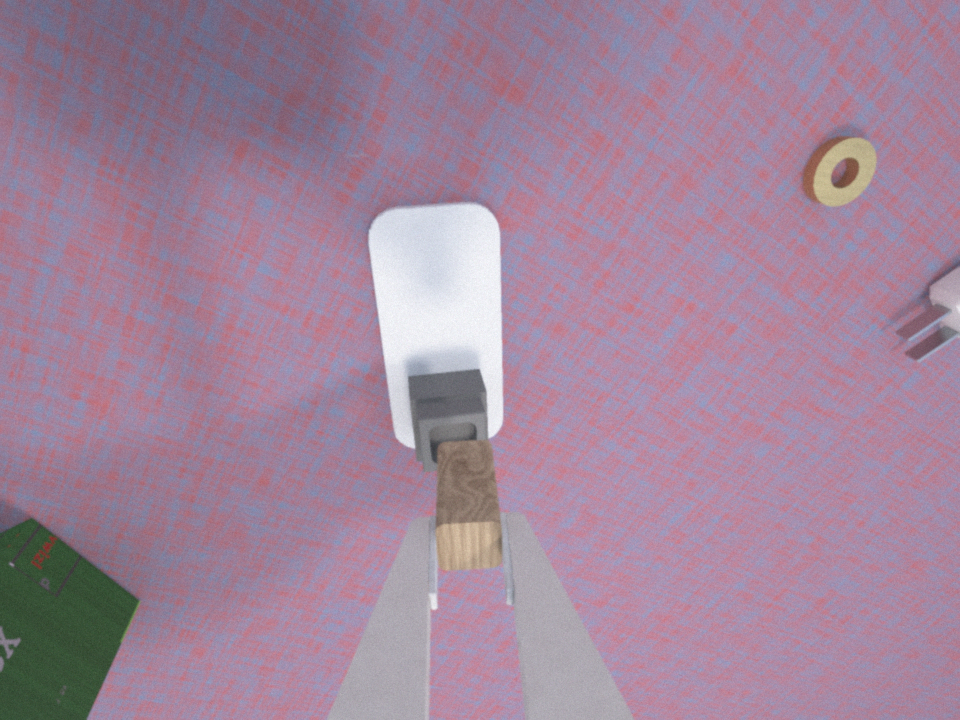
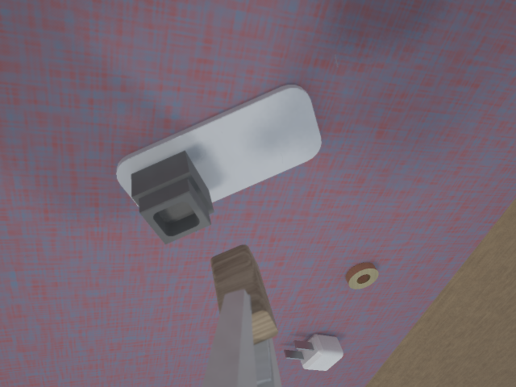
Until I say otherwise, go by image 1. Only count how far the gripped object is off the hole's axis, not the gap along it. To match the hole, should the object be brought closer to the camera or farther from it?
Farther
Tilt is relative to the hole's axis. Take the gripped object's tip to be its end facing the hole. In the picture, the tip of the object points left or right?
right
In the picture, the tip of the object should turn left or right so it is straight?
left
